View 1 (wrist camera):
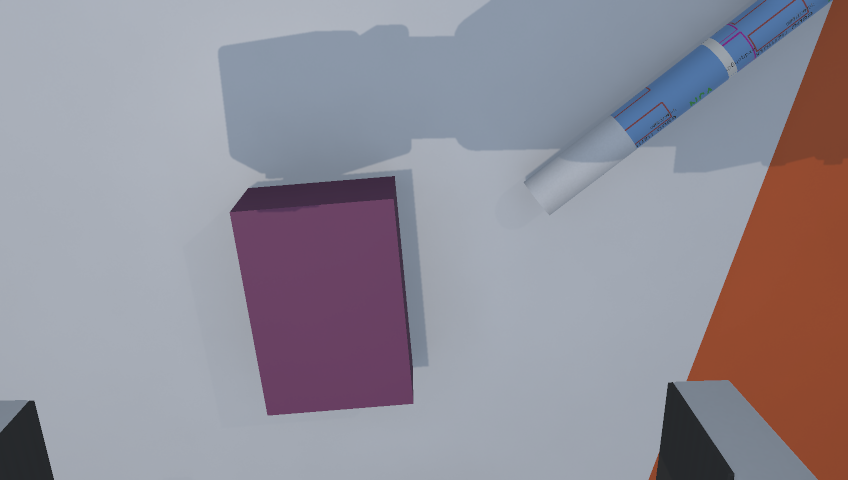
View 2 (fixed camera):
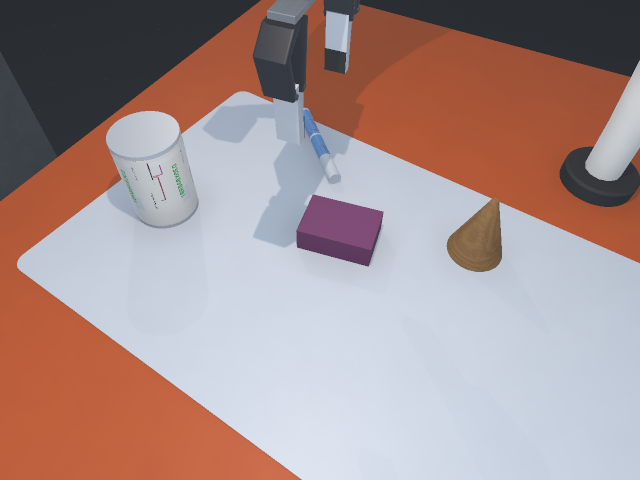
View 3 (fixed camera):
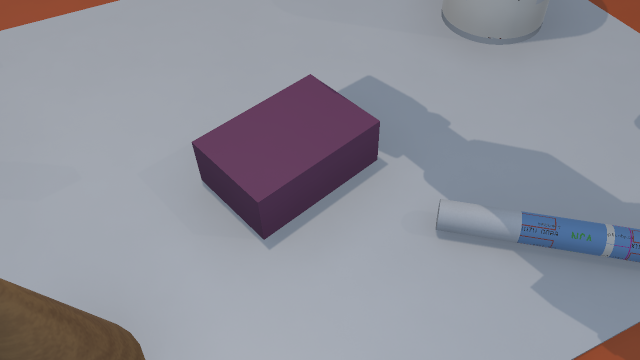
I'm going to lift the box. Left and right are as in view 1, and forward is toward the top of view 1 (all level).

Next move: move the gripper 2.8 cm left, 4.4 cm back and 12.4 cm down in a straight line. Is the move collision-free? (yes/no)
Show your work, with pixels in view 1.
Path of the gripper's tip: [357, 446] to [305, 331]
Height above the table: 16.2 cm to 3.8 cm
Nothing is in the way.
Answer: yes
